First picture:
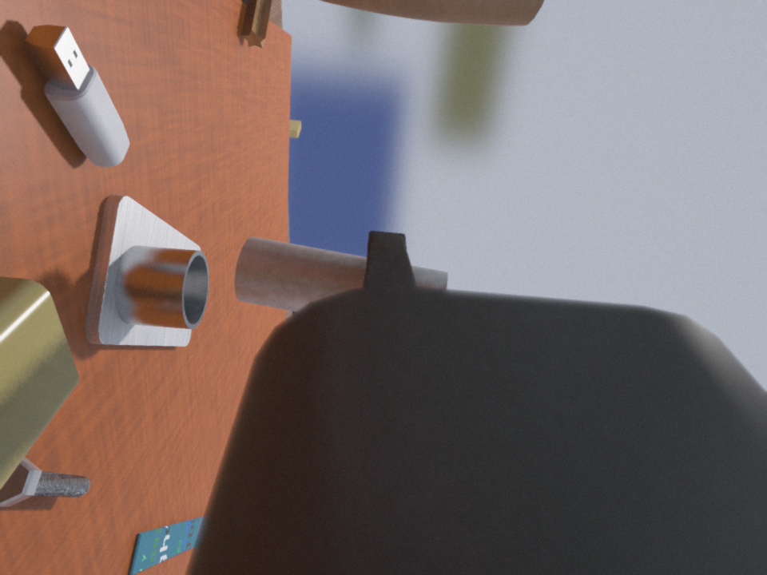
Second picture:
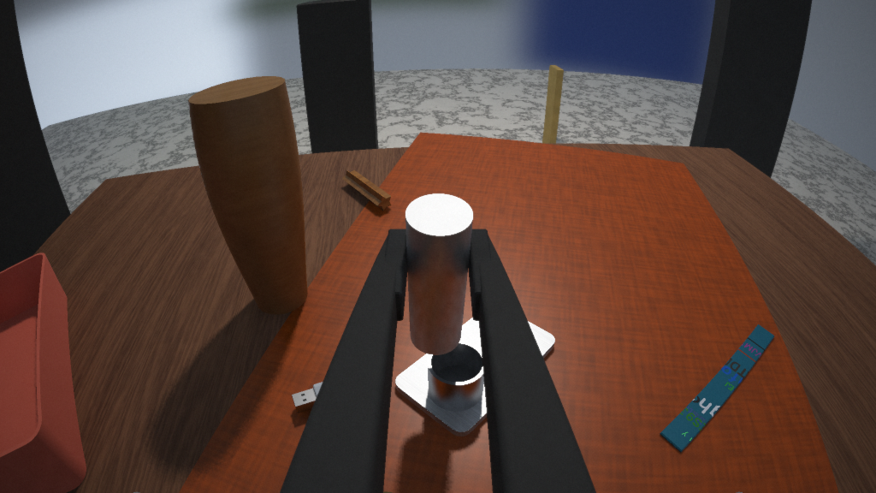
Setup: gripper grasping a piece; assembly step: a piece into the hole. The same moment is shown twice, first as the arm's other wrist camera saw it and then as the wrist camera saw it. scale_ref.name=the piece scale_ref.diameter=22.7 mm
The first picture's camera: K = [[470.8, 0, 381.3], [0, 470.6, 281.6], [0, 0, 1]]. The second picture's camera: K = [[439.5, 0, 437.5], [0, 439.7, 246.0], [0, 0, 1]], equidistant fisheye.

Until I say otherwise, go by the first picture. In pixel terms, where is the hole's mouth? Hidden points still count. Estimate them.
(196, 289)
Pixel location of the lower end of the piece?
(247, 269)
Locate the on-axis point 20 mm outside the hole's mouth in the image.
(253, 294)
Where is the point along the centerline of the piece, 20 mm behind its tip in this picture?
(303, 279)
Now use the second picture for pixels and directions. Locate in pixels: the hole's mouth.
(456, 361)
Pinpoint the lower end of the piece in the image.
(435, 333)
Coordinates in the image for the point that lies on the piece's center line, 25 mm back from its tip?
(436, 297)
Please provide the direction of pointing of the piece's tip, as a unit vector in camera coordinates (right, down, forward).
[-0.02, 0.74, 0.68]
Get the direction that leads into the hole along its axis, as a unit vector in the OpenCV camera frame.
[0.00, 0.83, 0.56]
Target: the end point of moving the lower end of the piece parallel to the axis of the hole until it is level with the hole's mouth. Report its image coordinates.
(435, 360)
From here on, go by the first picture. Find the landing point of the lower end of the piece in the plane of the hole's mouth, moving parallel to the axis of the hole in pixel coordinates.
(194, 264)
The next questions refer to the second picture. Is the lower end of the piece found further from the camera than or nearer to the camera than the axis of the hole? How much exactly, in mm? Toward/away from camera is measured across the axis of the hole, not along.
further, 0.7 mm
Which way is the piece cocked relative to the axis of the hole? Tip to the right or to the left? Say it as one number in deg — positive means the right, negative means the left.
-1
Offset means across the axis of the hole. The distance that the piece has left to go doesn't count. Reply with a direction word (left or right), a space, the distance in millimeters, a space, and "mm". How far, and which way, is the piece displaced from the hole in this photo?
left 10.0 mm
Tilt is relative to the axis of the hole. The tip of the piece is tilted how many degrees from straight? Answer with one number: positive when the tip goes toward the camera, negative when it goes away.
-8°
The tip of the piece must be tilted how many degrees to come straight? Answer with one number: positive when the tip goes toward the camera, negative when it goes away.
+8°
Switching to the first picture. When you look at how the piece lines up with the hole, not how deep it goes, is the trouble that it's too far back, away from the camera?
No
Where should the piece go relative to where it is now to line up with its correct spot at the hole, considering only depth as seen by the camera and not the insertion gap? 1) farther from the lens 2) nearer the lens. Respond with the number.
1
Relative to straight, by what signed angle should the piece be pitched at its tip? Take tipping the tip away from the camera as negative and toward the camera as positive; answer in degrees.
+6°
